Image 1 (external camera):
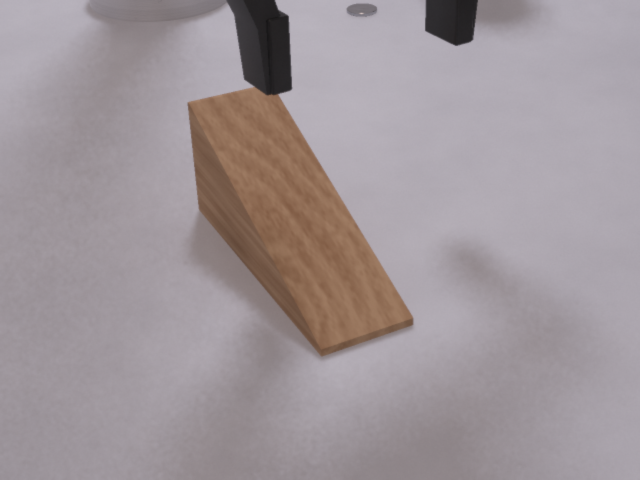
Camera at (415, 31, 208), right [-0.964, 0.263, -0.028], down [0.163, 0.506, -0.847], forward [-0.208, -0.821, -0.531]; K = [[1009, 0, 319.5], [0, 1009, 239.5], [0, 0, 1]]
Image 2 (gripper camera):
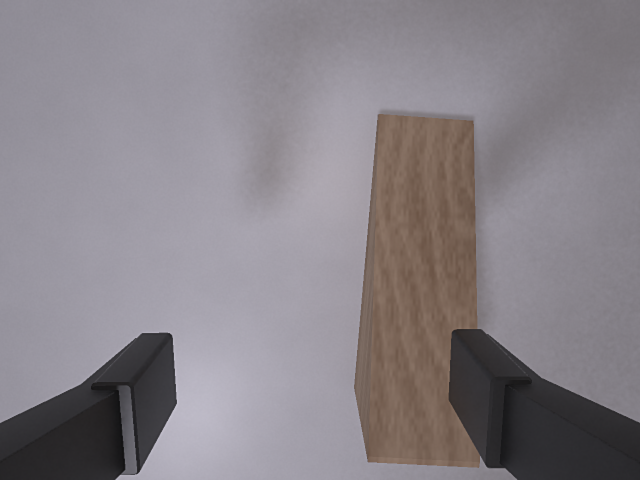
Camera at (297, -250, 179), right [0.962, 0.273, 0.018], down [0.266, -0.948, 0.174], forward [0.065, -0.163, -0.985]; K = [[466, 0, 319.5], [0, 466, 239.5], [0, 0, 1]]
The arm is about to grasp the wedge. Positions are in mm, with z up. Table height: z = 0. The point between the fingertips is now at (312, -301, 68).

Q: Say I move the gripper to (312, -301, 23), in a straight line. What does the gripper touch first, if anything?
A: The wedge

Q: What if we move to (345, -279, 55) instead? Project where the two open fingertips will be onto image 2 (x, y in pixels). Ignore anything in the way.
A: (323, 307) and (572, 304)

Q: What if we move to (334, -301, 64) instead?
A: (258, 382) and (520, 379)

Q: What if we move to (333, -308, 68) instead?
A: (248, 412) and (516, 408)

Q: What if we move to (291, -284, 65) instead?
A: (111, 280) and (389, 277)

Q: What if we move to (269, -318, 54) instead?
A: (26, 365) and (274, 362)

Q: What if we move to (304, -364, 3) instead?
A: (166, 432) and (335, 429)

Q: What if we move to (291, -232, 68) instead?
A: (153, 71) and (459, 70)
